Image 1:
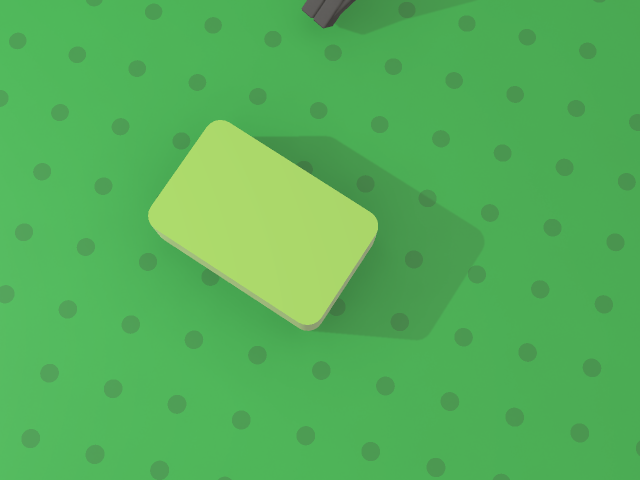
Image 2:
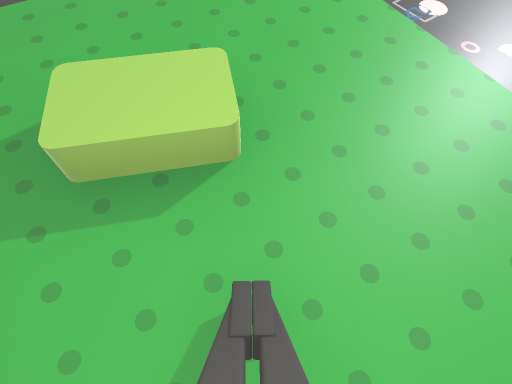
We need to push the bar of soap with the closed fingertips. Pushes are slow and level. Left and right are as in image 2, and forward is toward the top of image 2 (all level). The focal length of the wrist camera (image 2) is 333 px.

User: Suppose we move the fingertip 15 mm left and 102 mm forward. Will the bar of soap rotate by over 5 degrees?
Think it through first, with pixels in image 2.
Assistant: The push goes from (251, 291) to (222, 89).
In image 2, it goes mostly up.
The center of mass is at (148, 111). Projected to the push's height, it's at (152, 121).
The push's line passes right of the center of mass.
Pushing up, right of the center of mass, turns it counterclockwise.
Answer: Yes.
